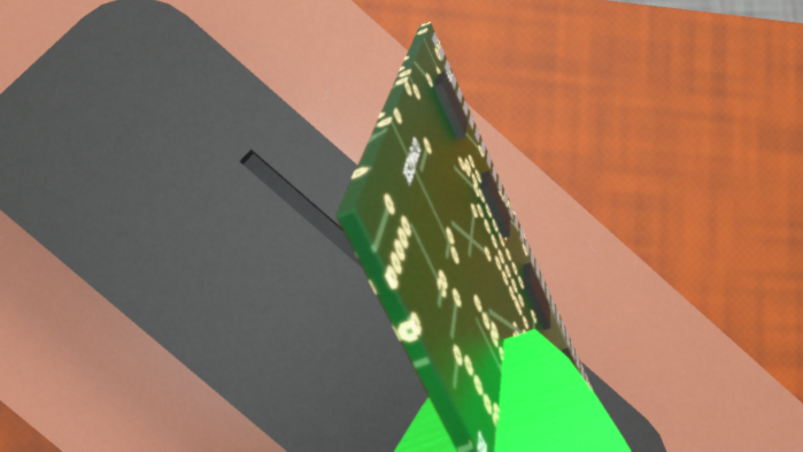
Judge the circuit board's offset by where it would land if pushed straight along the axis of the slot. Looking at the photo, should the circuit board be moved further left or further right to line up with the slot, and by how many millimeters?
Further left, 13.5 mm
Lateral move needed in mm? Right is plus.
-13.5 mm
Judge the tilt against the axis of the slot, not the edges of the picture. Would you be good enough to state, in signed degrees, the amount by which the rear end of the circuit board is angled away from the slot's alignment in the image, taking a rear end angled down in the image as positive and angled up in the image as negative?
+29°
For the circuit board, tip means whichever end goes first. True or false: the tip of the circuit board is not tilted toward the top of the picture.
False
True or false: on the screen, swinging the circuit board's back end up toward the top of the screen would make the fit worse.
False
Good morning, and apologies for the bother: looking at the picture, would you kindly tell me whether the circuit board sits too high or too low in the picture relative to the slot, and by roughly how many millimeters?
Too high, by 9.1 mm
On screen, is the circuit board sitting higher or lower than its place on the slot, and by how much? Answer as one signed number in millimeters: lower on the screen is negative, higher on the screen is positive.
+9.1 mm
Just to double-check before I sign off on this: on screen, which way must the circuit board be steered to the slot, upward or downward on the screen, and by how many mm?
Downward, 9.1 mm
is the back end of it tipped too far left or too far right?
left
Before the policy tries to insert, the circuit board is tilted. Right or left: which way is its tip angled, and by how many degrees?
Right, 11 degrees
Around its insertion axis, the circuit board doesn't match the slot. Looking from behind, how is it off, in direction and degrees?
Clockwise by 25°
